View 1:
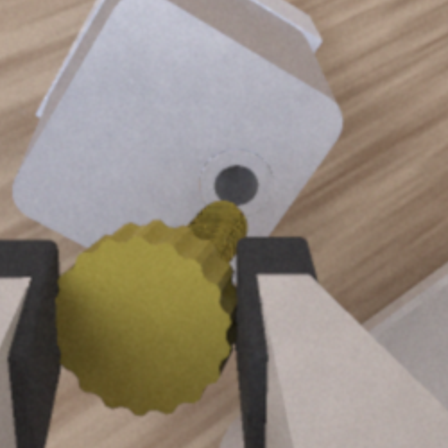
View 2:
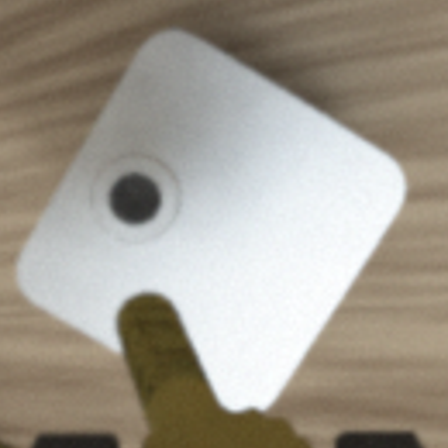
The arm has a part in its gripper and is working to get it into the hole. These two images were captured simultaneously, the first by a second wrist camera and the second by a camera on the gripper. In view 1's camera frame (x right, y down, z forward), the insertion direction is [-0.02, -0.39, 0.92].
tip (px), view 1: (222, 226)
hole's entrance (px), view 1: (236, 185)
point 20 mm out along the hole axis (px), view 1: (241, 223)
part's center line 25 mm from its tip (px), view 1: (191, 263)
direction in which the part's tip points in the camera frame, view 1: [0.21, -0.19, 0.96]
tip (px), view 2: (146, 319)
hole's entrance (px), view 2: (135, 199)
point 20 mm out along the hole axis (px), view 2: (125, 214)
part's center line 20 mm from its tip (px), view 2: (172, 384)
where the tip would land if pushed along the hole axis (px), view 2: (162, 260)
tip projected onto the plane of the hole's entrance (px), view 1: (214, 137)
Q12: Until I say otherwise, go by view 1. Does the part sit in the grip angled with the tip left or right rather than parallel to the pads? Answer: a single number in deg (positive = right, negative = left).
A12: +13
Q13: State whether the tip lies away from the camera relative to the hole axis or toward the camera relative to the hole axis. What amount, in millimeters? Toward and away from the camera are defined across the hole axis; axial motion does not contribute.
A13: toward, 12.6 mm
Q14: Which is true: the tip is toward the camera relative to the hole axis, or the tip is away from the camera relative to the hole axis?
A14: toward
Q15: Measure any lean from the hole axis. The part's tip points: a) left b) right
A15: b
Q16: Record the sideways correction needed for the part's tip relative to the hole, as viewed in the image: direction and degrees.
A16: Left, 12°
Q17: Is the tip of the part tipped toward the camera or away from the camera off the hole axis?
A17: away
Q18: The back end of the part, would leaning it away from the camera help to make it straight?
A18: Yes
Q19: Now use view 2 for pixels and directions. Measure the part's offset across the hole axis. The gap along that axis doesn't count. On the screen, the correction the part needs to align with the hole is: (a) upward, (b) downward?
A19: (a) upward
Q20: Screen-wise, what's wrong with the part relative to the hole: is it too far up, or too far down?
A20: It's too far down on the screen.
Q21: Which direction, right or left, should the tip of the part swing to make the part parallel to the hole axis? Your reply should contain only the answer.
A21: right
